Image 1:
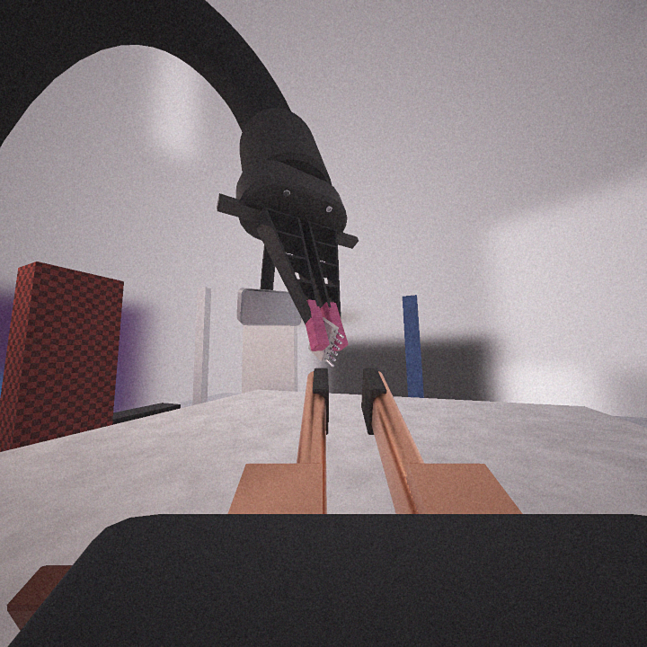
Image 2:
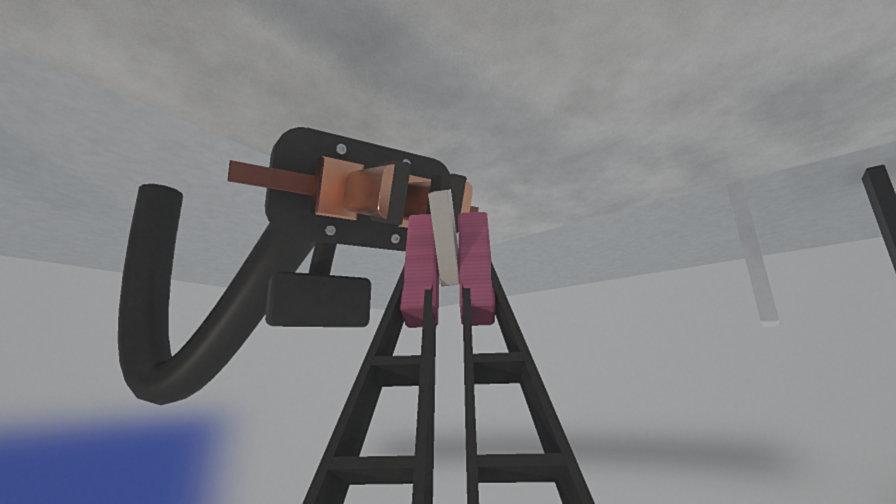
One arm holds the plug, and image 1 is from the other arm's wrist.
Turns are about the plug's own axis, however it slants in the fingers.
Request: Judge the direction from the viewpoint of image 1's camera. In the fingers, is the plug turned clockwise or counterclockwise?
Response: clockwise
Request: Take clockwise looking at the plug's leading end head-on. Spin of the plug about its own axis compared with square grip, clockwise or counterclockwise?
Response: clockwise
